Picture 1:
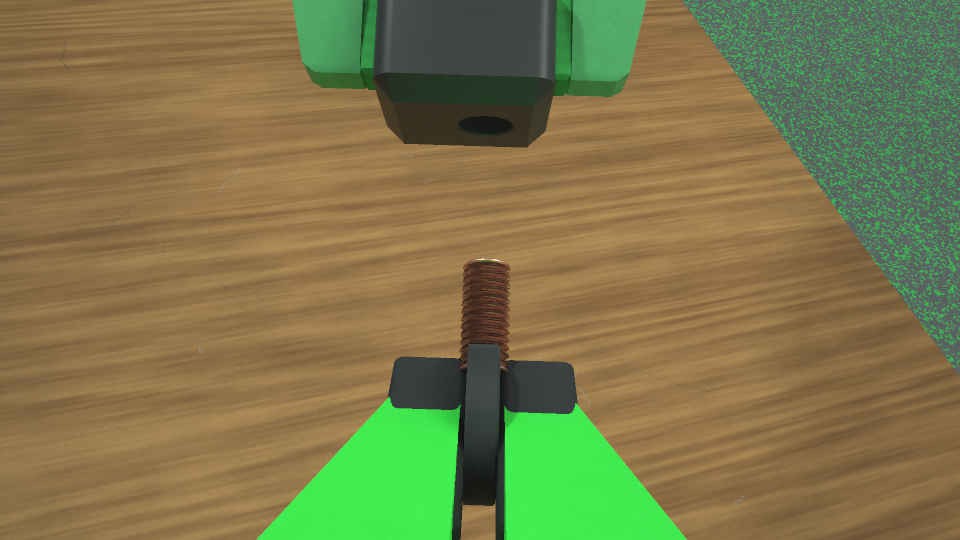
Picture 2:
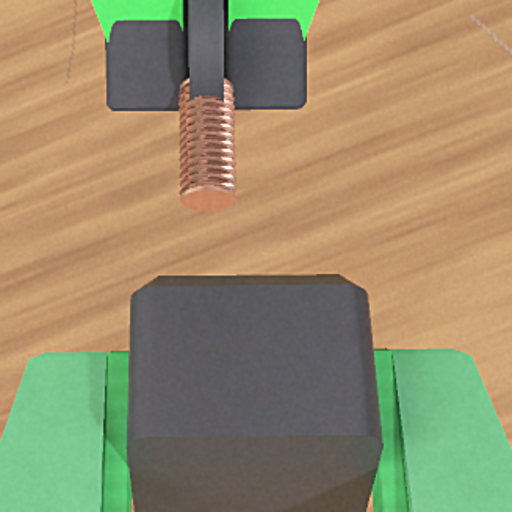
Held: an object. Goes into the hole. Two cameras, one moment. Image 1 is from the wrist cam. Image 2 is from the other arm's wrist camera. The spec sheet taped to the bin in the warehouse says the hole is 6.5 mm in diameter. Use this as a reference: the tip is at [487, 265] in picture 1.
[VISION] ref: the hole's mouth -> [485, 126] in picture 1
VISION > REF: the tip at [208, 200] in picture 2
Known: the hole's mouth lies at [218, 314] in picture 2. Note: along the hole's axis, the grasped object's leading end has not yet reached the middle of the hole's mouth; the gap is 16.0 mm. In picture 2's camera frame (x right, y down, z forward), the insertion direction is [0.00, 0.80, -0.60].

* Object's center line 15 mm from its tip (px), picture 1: [483, 386]
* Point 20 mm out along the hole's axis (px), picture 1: [480, 291]
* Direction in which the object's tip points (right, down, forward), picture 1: [0.03, -0.94, 0.34]
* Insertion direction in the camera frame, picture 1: [0.03, -0.98, 0.18]
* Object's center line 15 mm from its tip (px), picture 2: [206, 73]
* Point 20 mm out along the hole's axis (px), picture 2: [214, 140]
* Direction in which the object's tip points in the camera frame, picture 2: [0.00, 0.89, -0.46]
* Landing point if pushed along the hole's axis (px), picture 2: [210, 340]
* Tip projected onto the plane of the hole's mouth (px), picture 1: [491, 140]
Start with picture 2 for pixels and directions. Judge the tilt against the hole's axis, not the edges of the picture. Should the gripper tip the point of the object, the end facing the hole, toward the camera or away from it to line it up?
Toward the camera
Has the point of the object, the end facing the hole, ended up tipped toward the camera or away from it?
Away from it
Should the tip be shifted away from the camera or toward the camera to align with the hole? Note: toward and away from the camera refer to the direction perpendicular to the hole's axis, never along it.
Toward
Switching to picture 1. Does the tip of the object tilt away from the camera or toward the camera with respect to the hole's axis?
Away
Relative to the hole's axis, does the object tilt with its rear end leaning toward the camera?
Yes
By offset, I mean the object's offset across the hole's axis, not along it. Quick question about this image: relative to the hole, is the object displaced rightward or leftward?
It's displaced rightward.
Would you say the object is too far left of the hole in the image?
No
